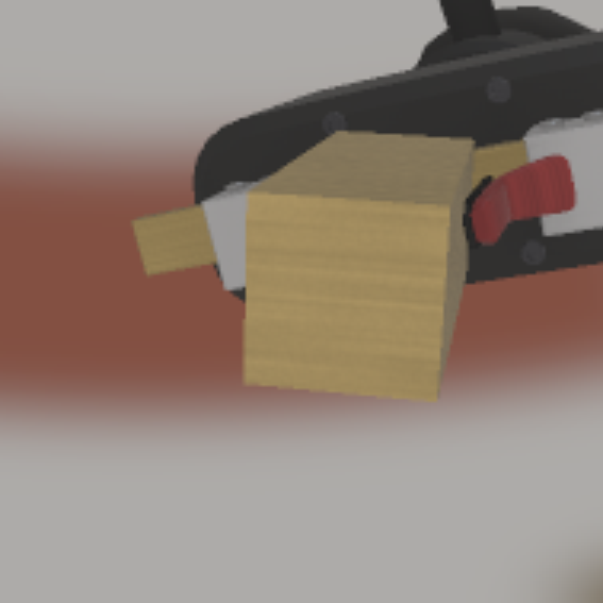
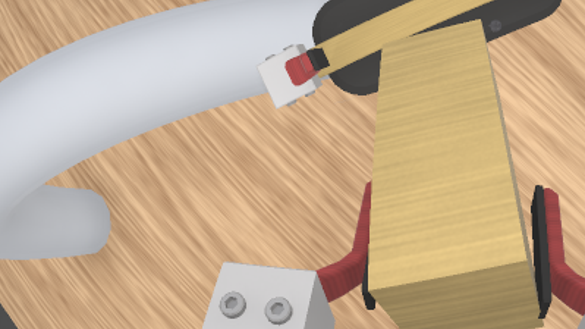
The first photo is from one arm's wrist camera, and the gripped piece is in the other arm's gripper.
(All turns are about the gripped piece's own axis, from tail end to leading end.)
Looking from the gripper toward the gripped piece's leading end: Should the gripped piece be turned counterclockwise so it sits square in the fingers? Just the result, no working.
No
